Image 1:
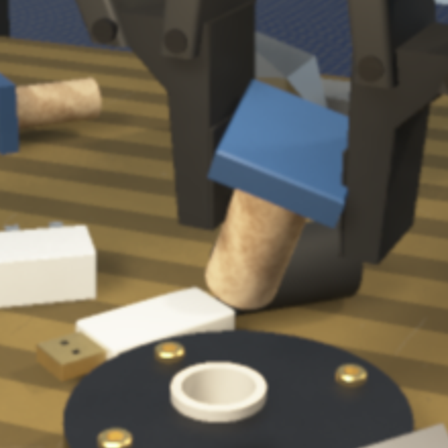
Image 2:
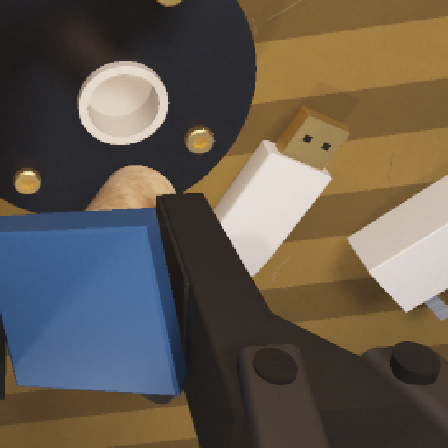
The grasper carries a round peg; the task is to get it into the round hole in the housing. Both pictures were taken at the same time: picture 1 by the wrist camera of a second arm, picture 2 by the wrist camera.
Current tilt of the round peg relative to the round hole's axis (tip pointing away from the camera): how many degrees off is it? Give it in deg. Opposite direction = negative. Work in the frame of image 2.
19
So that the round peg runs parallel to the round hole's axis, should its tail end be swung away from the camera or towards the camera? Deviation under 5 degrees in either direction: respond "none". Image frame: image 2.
away
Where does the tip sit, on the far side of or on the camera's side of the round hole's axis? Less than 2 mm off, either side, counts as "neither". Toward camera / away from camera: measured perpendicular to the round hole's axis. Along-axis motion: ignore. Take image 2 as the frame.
far side
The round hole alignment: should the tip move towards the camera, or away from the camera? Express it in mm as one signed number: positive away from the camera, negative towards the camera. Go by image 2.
-10.4
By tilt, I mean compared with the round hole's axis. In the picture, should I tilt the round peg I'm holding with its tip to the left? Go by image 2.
Yes
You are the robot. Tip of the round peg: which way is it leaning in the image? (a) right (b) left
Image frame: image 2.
a
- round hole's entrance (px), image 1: (218, 386)
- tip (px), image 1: (241, 281)
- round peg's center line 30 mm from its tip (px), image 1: (283, 174)
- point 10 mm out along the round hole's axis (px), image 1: (219, 341)
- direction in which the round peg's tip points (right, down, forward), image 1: [-0.28, 0.72, 0.64]
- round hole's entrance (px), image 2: (123, 106)
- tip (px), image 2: (139, 201)
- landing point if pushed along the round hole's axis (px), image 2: (125, 149)
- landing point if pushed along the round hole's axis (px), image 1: (239, 362)
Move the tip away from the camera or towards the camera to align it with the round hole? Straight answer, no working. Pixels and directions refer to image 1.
towards
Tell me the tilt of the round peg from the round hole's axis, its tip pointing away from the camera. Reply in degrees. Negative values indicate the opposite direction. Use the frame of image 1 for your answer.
22
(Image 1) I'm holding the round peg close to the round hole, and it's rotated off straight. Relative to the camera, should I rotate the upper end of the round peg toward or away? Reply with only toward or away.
away
